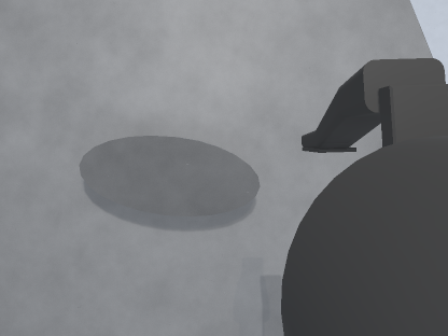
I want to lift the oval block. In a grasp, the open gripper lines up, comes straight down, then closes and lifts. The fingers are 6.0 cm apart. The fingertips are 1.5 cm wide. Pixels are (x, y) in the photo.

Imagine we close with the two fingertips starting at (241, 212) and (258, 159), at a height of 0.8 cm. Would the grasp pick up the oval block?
No
